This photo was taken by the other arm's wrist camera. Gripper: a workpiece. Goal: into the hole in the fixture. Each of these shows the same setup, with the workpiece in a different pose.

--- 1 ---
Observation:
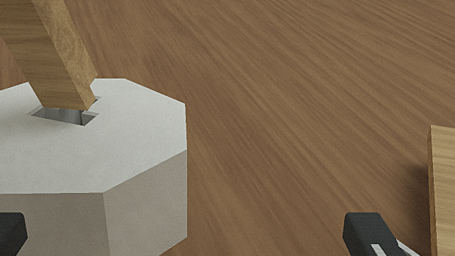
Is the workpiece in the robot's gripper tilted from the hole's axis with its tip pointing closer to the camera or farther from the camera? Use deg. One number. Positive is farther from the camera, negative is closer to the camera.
+11

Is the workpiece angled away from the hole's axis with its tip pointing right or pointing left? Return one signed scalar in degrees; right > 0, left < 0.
+17
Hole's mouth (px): [72, 106]
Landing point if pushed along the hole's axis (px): [80, 107]
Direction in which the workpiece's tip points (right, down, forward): [0.21, 0.62, 0.76]

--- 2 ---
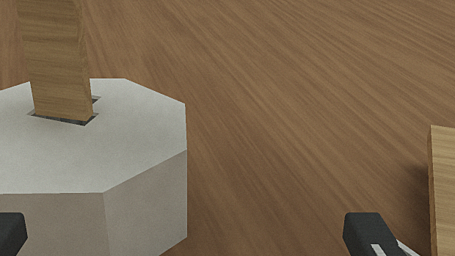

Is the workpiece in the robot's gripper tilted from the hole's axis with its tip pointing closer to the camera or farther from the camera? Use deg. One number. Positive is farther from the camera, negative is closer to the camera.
0

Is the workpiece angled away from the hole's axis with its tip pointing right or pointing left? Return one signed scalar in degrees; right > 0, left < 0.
-1
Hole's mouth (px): [72, 106]
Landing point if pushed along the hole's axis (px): [72, 107]
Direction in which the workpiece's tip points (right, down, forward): [-0.04, 0.80, 0.60]

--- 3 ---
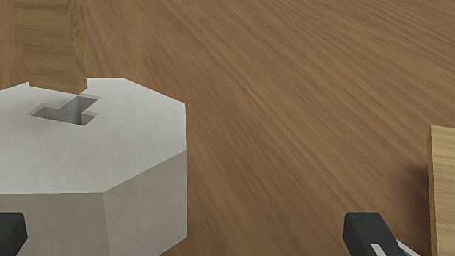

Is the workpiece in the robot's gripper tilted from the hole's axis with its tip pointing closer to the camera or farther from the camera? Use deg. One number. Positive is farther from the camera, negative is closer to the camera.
0

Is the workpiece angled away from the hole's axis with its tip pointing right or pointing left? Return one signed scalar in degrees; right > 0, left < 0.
0
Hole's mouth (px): [72, 106]
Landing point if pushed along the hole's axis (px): [72, 106]
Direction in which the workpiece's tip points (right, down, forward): [-0.03, 0.81, 0.59]

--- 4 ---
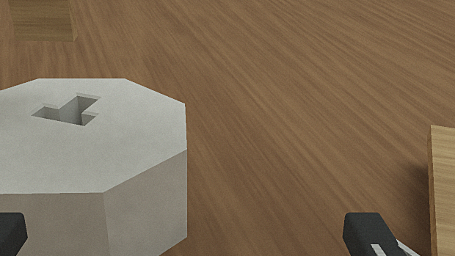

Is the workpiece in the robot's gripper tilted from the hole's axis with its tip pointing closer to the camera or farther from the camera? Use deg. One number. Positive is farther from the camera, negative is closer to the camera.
0

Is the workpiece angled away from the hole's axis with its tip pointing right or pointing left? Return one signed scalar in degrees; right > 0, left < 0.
+1
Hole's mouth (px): [72, 106]
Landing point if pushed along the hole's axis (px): [62, 99]
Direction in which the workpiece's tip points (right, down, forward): [-0.02, 0.80, 0.60]

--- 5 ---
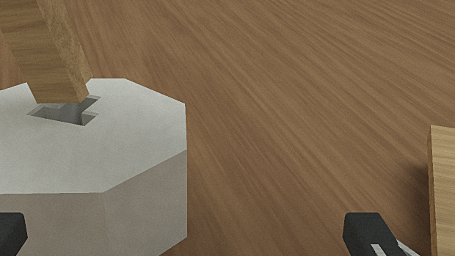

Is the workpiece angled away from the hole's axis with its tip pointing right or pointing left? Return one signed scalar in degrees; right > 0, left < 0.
+15
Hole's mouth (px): [72, 106]
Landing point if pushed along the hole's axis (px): [74, 104]
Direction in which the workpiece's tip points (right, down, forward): [0.22, 0.75, 0.63]

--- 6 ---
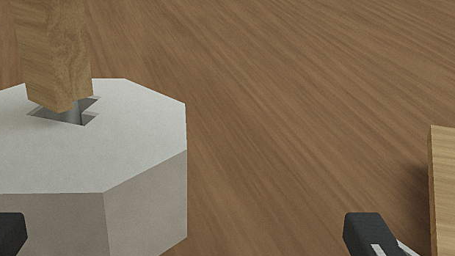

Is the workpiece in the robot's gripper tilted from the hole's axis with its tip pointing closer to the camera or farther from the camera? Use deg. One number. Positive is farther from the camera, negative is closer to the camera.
-4

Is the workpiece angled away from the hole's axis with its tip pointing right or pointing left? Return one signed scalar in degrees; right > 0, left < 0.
0
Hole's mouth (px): [72, 106]
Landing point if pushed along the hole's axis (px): [67, 109]
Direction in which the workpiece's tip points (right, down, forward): [-0.01, 0.85, 0.53]

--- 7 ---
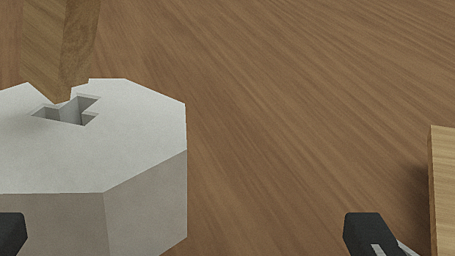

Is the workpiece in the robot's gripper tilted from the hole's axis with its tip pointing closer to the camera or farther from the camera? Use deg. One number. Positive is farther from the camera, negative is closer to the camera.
+10

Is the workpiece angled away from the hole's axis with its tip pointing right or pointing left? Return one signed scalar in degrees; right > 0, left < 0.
-13
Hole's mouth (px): [72, 106]
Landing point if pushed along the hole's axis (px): [64, 112]
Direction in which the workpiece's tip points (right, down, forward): [-0.29, 0.71, 0.64]

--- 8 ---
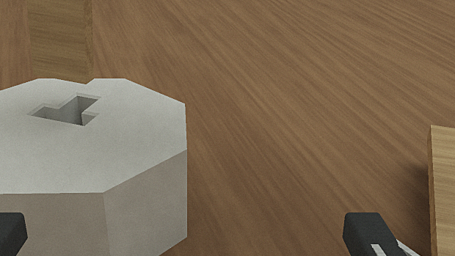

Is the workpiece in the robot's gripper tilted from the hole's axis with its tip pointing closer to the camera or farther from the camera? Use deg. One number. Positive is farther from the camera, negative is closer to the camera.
-2

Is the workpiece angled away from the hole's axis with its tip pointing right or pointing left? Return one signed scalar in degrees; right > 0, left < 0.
-5
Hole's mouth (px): [72, 106]
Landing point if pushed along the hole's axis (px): [77, 108]
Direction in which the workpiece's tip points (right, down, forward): [-0.10, 0.83, 0.54]
